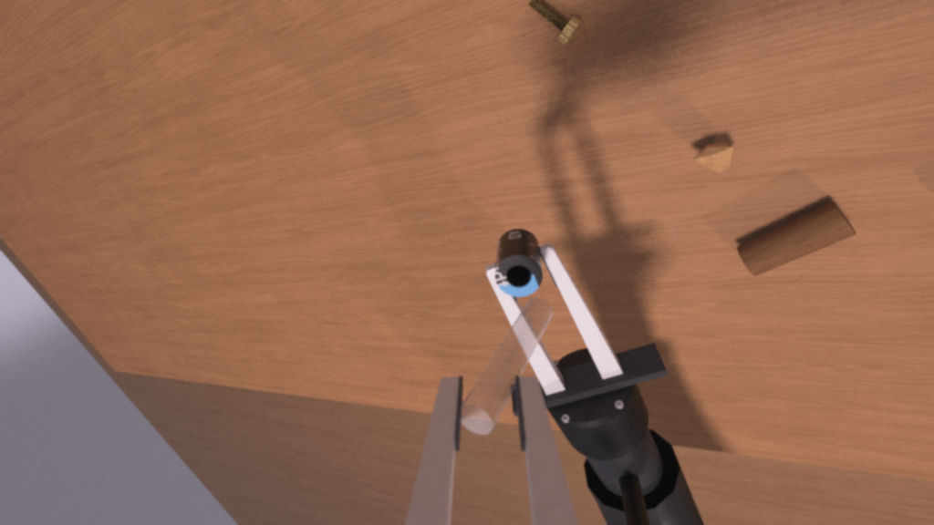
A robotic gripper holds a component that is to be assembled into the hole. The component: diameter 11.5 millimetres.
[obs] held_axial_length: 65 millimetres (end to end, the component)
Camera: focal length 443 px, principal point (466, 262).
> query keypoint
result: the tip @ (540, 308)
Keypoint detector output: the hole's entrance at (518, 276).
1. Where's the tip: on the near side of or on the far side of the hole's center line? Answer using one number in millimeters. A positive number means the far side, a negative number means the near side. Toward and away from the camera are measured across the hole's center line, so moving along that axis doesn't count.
0

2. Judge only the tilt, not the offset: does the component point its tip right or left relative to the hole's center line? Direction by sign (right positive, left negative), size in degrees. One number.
20
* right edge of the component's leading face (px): (552, 310)
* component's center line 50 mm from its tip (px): (494, 387)
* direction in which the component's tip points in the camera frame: [0.43, -0.43, 0.80]
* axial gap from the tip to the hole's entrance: 30 mm
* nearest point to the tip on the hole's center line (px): (519, 310)
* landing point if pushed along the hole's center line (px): (536, 274)
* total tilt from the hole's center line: 20°
